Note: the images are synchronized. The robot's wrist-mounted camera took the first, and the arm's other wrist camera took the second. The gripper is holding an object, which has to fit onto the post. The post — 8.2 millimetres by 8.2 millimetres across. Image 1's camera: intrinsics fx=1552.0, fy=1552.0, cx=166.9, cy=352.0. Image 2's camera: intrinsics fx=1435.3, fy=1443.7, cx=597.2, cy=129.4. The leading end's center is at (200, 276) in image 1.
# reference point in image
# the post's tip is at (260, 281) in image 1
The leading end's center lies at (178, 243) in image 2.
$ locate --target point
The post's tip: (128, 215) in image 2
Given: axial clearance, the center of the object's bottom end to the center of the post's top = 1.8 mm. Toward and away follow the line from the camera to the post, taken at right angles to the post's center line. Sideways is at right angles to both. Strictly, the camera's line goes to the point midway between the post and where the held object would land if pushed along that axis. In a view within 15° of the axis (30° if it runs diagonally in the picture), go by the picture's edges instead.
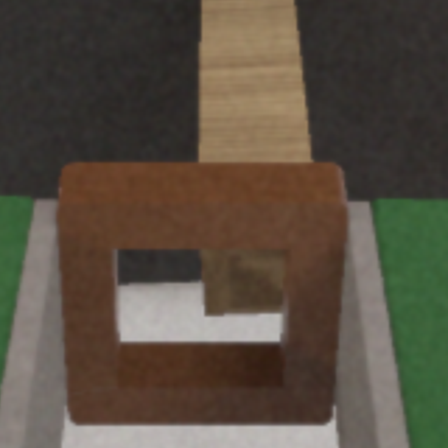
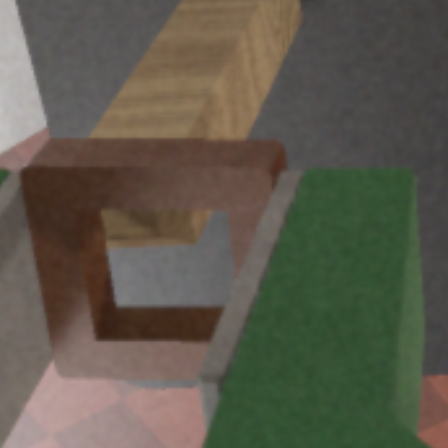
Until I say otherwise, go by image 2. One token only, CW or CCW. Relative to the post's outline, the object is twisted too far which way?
CW
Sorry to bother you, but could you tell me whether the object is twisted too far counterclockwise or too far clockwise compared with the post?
Clockwise
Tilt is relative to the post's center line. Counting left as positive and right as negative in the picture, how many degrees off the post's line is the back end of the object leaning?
1.9°
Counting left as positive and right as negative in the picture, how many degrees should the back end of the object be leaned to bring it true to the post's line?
-1.9°
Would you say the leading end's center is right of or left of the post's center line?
right
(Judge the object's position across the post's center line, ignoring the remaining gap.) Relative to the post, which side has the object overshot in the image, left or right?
Right
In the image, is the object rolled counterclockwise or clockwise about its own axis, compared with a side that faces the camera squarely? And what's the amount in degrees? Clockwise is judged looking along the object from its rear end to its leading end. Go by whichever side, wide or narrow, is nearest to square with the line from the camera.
31.8° counterclockwise
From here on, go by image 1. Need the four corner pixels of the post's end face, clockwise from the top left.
(228, 256), (290, 254), (291, 305), (230, 308)
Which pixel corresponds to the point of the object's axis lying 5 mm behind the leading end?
(201, 320)
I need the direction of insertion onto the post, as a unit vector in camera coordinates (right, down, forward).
[0.02, -0.58, 0.81]
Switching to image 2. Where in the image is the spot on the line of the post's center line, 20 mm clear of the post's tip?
(40, 371)
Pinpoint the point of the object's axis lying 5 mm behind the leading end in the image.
(159, 277)
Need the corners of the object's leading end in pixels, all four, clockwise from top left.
(42, 135), (284, 137), (305, 344), (79, 342)
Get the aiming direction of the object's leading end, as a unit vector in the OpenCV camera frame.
[0.01, -0.42, 0.91]
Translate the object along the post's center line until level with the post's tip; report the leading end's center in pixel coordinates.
(184, 231)
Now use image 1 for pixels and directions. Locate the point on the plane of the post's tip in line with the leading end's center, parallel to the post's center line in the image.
(200, 262)
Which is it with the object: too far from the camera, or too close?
Too close to the camera, 1.6 mm.
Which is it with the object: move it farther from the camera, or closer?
Move it farther from the camera, 1.6 mm.
